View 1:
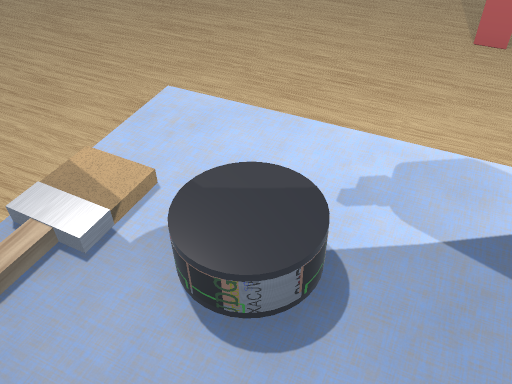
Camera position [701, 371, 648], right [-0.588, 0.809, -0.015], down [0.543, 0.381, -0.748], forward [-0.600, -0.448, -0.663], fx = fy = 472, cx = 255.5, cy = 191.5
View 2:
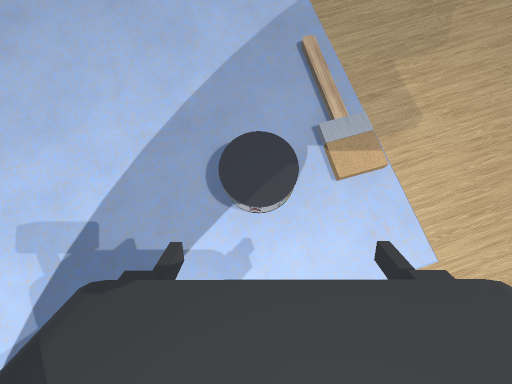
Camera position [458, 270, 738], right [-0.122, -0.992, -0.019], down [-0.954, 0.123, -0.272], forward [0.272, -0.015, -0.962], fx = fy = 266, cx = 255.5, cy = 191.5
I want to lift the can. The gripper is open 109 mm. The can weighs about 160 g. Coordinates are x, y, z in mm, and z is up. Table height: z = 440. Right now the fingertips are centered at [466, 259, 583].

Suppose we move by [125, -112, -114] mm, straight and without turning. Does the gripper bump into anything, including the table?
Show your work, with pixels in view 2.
Path of the gripper's tip: [278, 250] to [355, 130]
Height above the table: 143 mm to 29 mm
Nothing is in the way.
Answer: No.
